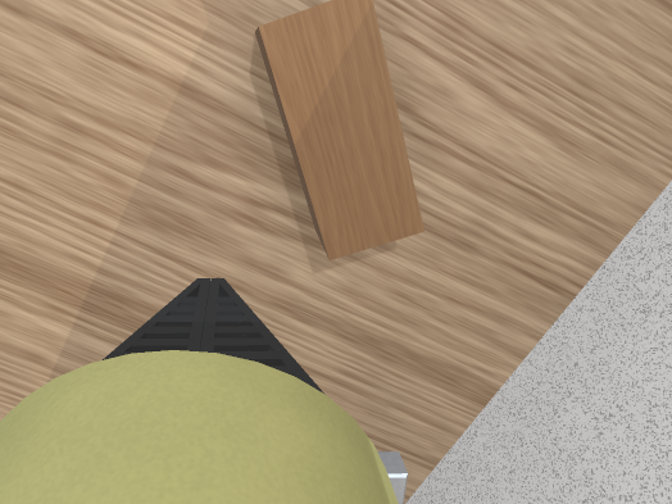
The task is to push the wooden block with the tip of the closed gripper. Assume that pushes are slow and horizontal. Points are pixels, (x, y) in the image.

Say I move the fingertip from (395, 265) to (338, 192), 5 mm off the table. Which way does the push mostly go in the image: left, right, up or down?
up

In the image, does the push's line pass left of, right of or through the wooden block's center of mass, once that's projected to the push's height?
Left of it

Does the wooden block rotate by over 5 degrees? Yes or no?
Yes
